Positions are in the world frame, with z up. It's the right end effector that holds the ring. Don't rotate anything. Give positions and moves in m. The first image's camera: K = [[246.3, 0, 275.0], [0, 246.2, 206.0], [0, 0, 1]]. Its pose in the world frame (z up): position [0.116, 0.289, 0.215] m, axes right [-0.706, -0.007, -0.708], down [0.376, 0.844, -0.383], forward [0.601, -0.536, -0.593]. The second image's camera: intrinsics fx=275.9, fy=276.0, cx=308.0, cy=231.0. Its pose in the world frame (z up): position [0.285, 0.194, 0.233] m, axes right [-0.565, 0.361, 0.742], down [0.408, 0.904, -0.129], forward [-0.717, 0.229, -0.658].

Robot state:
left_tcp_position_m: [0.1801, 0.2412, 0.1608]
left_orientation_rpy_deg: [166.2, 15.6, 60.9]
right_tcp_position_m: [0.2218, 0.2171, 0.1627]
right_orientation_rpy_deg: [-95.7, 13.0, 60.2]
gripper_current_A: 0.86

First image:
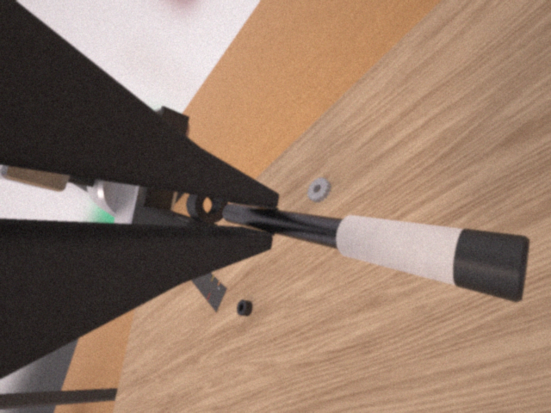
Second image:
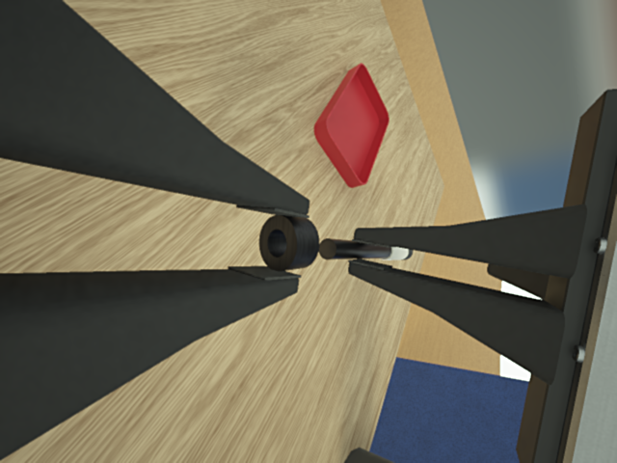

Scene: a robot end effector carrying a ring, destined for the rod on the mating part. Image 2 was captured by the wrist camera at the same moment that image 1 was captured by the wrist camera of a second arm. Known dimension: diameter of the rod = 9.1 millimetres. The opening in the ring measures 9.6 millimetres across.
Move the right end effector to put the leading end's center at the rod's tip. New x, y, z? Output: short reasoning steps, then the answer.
Now at [0.2218, 0.2171, 0.1627]
Move by [-0.0154, 0.0104, -0.0021]
x: 0.2218 - 0.0154 = 0.2064
y: 0.2171 + 0.0104 = 0.2275
z: 0.1627 - 0.0021 = 0.1606
Answer: [0.2064, 0.2275, 0.1606]

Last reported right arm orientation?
[-95.7, 13.0, 60.2]

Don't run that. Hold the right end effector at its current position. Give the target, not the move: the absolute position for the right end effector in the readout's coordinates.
[0.2218, 0.2171, 0.1627]
